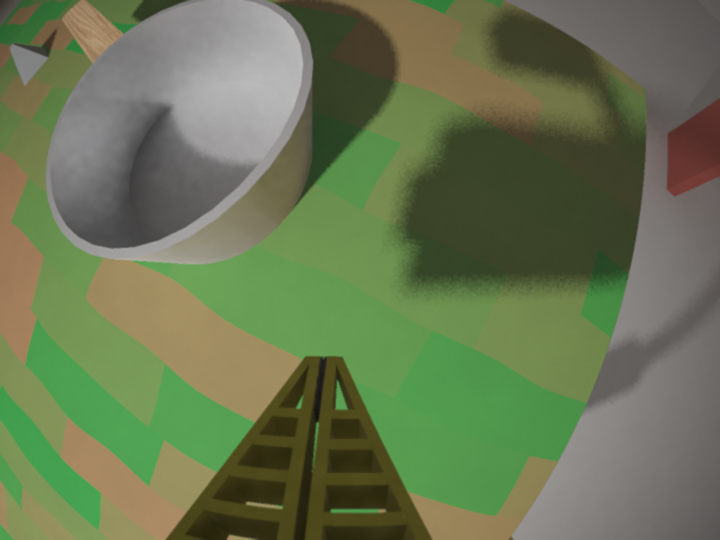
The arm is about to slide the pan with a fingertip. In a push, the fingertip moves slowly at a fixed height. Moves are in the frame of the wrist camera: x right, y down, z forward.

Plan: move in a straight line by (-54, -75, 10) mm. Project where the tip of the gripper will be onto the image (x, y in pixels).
(181, 134)

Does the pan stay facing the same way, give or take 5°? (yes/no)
yes

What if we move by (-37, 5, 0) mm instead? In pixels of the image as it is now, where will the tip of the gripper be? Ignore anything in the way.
(207, 373)
